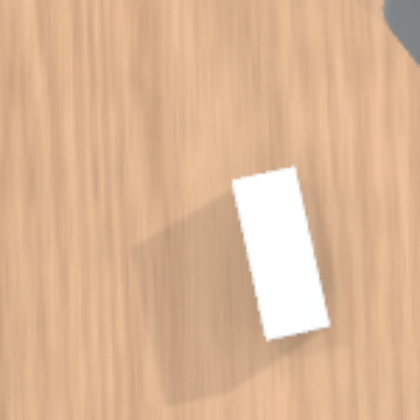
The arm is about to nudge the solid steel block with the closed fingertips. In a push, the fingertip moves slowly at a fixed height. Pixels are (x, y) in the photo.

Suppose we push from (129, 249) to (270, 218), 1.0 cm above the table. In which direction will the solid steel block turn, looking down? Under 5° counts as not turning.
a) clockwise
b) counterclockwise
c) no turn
a
